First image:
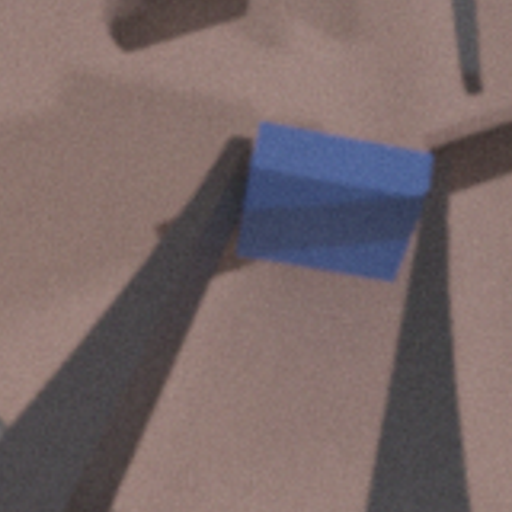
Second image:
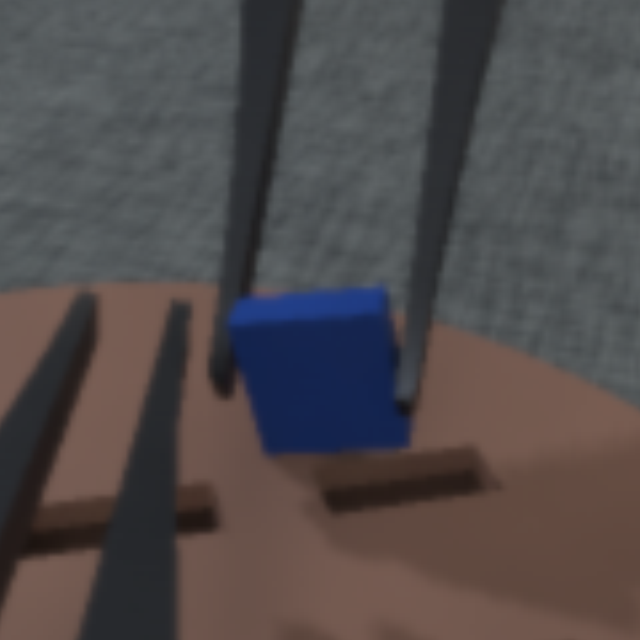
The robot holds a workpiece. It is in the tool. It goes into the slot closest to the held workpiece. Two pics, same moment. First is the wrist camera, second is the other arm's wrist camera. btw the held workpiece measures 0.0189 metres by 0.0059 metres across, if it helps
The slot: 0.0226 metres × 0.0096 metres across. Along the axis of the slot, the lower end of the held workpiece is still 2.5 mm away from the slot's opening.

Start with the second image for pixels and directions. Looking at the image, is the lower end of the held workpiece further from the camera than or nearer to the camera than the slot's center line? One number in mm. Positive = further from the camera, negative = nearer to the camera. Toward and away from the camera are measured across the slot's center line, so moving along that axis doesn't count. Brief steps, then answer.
The second image: bottom at (339, 438), slot at (405, 478)
The first image: bottom at (319, 247), slot at (251, 227)
Let g be the gap along the axis, d the offset away from the second image's camera, and s the offset to the right in the second image
s ≈ -8.8 mm
In the second image it looks 4.2 mm out along the axis: 0.79 g + 0.61 d + 0.02 s = 4.2
In the first image it looks -5.1 mm out along the axis: 0.47 g - 0.82 d + 0.34 s = -5.1
Solving: g = 2.5 mm, d = 4.0 mm
Answer: 4.0
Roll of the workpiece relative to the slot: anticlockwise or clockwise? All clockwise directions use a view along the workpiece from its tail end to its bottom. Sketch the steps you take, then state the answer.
Across its bottom, its midline runs from (268, 441) to (412, 434)
Matched to the slot, that would run from (269, 461) to (408, 414)
So it's rolled about 26° clockwise
Answer: Clockwise
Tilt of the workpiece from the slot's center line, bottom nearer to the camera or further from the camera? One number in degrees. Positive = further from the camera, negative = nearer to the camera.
3
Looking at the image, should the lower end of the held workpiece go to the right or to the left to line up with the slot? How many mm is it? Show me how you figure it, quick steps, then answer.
Bottom at (339, 438), slot at (405, 478)
Gap along the axis ≈ 2.5 mm
Pushed straight in, it lands at (338, 453)
Its miss has a component of 69.2 px to the left
Scale that way ≈ 7.86 px/mm
Offset = 69.2 / 7.86 = 8.8 mm
Answer: 8.8 mm right
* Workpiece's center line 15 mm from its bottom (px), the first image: (336, 185)
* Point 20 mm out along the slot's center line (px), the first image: (222, 148)
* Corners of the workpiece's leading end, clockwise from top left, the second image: (273, 427), (414, 419), (409, 449), (264, 456)
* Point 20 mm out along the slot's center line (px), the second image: (418, 345)
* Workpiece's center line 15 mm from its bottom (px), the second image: (315, 343)
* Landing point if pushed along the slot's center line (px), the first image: (321, 256)
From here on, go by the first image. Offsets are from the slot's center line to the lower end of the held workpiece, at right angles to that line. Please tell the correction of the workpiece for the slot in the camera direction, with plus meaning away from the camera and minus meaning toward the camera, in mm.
+6.7 mm
